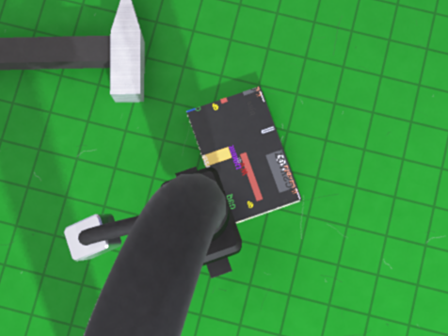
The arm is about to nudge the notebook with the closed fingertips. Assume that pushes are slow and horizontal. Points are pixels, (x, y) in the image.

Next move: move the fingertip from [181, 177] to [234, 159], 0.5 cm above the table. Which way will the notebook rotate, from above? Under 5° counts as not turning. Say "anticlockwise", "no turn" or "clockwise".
no turn
